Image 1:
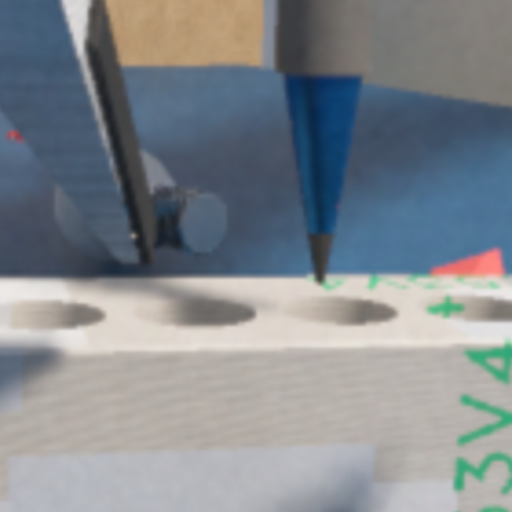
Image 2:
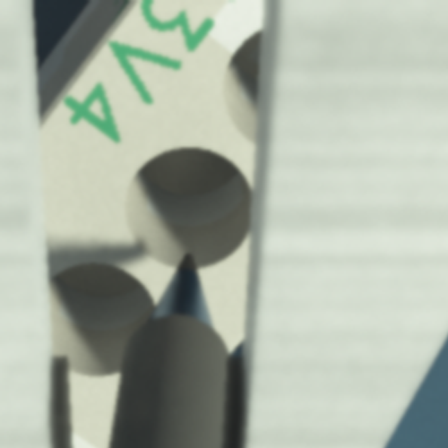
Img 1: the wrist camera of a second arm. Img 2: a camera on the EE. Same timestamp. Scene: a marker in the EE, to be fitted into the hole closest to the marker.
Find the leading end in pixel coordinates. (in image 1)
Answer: [320, 283]

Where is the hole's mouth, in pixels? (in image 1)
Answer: [339, 310]

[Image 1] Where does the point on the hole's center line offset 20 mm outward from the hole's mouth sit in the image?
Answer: [346, 168]

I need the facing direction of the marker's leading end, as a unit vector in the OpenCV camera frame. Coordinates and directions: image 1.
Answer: [-0.02, 0.98, 0.18]

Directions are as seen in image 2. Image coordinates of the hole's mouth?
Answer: [189, 209]

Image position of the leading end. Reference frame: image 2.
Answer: [188, 257]

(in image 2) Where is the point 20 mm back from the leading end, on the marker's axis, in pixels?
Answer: [180, 329]

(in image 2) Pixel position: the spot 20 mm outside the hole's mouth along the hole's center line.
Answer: [187, 277]

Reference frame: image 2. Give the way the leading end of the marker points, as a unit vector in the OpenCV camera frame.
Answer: [0.07, -0.60, 0.79]

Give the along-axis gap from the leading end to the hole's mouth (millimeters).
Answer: 4.5

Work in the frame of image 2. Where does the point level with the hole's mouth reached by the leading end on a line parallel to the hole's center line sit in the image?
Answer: [188, 242]

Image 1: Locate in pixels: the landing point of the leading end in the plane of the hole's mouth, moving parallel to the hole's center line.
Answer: [318, 315]

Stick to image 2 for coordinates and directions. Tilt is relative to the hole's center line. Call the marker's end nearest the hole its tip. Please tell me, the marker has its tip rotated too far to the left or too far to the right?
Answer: Too far to the right.

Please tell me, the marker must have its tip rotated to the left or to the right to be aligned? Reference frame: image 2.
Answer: To the left.

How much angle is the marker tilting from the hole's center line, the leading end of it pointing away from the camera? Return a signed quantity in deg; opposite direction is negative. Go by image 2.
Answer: 0

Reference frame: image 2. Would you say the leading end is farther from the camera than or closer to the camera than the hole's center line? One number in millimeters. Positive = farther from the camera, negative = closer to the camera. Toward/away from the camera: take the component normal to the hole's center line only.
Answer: 4.6

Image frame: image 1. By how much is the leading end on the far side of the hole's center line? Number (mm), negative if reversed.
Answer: -3.7

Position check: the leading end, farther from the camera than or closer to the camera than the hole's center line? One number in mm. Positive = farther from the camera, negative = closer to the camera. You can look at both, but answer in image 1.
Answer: -3.7
